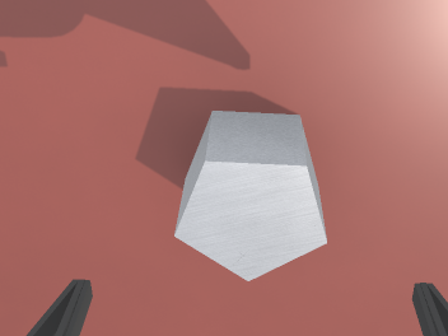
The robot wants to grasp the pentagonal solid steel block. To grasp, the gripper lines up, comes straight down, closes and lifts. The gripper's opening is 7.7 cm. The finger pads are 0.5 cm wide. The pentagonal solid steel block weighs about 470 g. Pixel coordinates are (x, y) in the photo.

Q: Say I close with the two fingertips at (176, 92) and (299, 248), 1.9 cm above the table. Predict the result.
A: It's held firmly, and lifts cleanly.
